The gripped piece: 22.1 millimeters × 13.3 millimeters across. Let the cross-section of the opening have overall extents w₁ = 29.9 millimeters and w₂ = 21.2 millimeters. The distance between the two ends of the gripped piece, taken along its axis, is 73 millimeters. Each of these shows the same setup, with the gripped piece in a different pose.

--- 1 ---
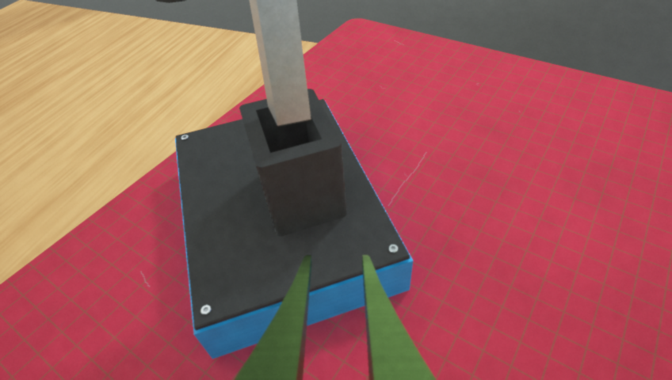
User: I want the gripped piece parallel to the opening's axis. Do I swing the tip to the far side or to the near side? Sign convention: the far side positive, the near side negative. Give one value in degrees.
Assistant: 14
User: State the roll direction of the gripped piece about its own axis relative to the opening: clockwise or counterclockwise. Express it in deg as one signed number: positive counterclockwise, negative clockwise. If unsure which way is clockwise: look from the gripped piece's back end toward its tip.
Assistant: 0
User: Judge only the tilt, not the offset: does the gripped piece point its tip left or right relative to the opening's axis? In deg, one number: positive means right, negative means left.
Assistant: -2
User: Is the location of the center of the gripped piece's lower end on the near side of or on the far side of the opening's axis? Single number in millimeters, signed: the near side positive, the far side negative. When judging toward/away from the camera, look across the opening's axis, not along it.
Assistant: -0.2
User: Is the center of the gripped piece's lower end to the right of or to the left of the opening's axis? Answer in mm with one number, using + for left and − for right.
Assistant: -1.3
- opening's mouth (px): [287, 124]
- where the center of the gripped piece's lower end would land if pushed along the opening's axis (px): [290, 123]
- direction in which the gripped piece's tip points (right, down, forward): [0.07, 0.84, 0.53]

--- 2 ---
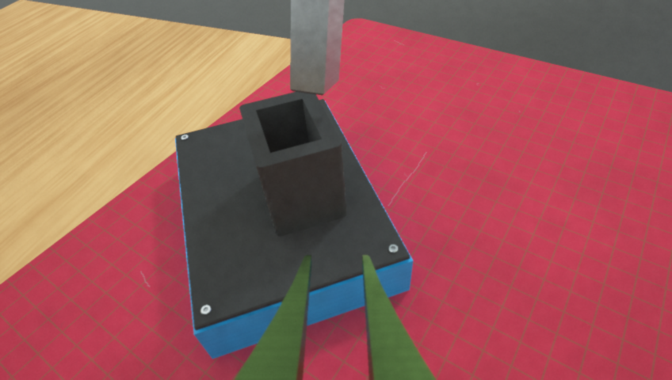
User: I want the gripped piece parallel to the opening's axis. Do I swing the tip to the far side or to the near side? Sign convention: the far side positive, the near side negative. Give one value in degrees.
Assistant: 18
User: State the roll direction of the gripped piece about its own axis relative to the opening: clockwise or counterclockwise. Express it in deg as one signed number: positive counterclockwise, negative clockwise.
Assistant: -33
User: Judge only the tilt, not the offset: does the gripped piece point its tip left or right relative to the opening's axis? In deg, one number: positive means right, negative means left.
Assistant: -10
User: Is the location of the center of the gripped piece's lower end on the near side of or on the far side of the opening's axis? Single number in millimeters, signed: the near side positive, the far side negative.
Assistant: -0.8
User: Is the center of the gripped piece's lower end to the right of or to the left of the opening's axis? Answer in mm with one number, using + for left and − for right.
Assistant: -13.6
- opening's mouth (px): [287, 124]
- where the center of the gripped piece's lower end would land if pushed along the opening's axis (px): [319, 118]
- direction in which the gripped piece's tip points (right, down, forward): [-0.07, 0.88, 0.47]

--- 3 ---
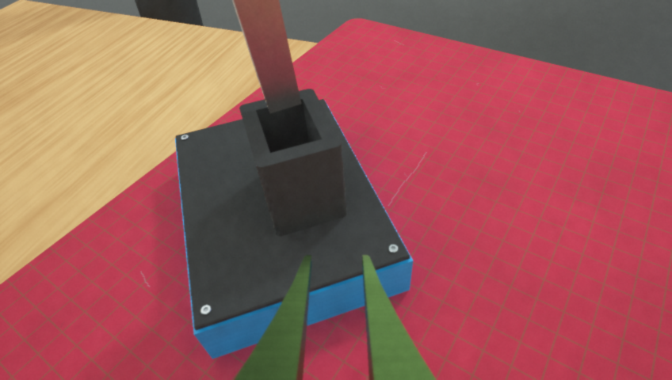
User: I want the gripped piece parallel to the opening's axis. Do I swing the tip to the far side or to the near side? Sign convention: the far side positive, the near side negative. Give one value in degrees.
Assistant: -11
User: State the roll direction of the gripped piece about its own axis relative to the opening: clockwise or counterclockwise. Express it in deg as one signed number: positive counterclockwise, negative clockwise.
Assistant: 0
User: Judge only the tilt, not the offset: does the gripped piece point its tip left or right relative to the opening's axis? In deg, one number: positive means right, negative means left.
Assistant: 3
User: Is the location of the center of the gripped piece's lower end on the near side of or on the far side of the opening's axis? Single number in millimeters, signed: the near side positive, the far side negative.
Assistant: -10.6
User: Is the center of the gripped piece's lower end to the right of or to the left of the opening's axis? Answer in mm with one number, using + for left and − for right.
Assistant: 0.8
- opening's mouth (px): [287, 124]
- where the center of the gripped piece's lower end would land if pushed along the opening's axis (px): [282, 109]
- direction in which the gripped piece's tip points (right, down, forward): [0.07, 0.52, 0.85]
